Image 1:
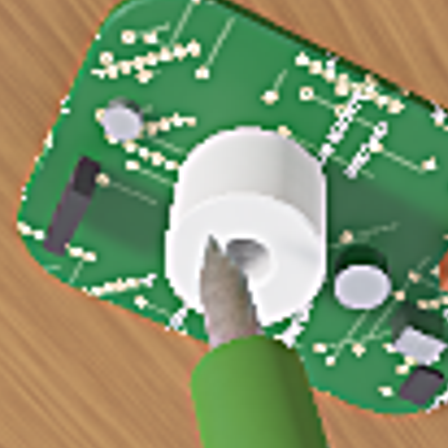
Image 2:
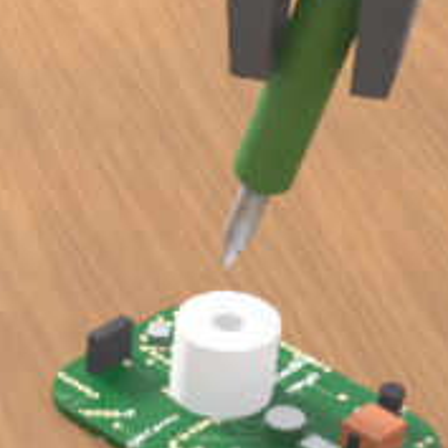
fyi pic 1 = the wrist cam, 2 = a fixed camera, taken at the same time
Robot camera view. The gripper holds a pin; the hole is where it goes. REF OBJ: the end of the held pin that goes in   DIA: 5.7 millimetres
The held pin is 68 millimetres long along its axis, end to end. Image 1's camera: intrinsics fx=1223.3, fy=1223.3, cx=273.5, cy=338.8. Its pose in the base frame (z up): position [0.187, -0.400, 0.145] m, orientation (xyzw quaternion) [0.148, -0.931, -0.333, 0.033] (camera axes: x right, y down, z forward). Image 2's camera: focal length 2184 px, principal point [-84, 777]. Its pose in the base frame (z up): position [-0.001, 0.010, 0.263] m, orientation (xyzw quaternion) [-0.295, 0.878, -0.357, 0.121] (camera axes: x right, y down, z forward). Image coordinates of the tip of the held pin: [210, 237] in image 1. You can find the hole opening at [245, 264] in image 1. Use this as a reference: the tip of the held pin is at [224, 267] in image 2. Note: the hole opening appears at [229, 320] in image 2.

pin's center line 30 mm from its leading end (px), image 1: [259, 425]
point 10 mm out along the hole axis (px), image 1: [240, 313]
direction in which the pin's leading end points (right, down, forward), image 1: [-0.20, -0.68, 0.71]
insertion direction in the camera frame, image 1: [0.04, -0.63, 0.78]
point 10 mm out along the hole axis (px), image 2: [234, 275]
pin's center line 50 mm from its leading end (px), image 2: [311, 53]
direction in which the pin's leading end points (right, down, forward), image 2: [-0.19, 0.57, 0.80]
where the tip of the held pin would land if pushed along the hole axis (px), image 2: [221, 294]
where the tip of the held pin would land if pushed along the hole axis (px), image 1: [214, 208]

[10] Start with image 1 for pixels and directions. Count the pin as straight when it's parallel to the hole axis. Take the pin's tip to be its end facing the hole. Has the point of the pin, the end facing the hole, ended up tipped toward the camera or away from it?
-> Toward the camera

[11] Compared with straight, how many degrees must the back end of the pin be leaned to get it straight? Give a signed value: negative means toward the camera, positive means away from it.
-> -3°

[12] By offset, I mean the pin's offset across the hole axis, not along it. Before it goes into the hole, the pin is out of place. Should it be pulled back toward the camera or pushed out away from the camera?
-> Pushed out

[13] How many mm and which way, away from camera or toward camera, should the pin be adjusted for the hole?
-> 7.6 mm away from the camera.

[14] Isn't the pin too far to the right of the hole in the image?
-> No

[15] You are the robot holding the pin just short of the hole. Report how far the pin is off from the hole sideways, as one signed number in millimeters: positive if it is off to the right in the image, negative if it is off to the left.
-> -4.5 mm

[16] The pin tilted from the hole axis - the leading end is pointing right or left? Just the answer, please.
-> left
